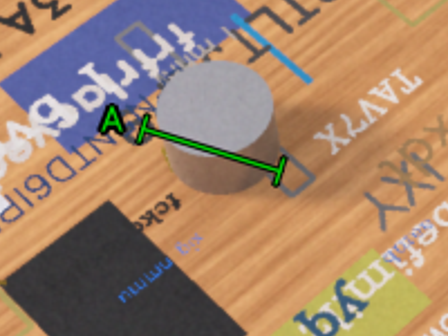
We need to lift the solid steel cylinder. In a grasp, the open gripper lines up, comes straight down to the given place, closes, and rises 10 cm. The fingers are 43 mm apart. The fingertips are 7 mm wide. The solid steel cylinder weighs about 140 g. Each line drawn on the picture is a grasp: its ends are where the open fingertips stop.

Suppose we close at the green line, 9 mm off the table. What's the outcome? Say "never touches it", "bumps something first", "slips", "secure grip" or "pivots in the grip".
secure grip
